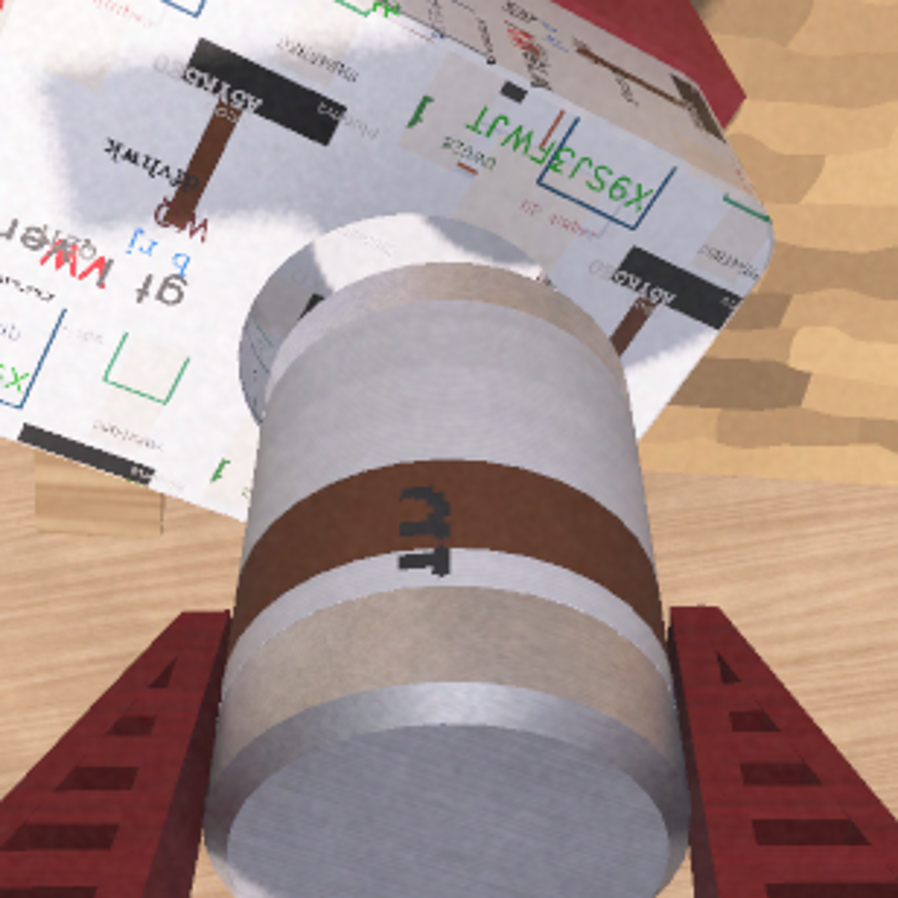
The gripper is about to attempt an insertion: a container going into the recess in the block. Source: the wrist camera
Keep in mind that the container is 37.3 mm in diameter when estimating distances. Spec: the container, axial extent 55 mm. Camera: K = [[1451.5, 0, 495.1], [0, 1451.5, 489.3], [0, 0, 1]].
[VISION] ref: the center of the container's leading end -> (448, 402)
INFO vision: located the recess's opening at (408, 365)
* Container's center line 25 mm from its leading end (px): (448, 574)
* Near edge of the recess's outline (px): (388, 215)
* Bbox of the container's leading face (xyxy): [287, 268, 607, 518]
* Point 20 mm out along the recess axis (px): (419, 468)
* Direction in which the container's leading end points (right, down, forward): [-0.03, -0.67, 0.74]
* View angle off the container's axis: 39°
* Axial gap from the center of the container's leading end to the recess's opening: 19 mm
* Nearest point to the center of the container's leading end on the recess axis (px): (418, 465)
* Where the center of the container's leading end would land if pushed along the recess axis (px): (434, 306)

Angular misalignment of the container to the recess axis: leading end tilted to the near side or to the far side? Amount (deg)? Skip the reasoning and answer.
Near side, 3°

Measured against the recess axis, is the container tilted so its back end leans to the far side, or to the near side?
Far side

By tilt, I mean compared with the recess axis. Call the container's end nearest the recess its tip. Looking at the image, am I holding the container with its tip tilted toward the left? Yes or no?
No

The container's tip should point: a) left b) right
a

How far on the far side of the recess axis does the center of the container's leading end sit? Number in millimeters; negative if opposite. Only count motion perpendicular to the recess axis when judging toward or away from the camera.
-8

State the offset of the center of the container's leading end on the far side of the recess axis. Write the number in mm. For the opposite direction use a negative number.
-8
